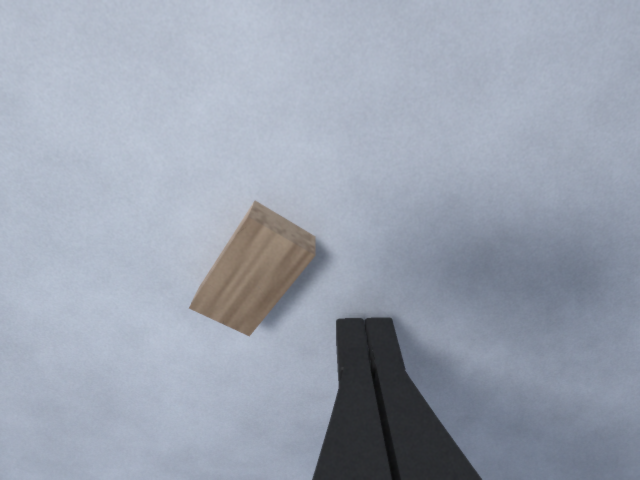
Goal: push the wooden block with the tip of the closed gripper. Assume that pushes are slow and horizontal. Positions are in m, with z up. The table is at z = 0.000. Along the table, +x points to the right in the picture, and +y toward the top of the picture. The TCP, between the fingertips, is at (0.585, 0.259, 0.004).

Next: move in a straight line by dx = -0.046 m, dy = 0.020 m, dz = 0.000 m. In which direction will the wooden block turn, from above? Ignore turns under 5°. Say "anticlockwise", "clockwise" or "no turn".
clockwise

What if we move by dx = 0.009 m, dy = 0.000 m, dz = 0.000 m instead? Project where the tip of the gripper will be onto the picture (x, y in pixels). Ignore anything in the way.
(389, 329)
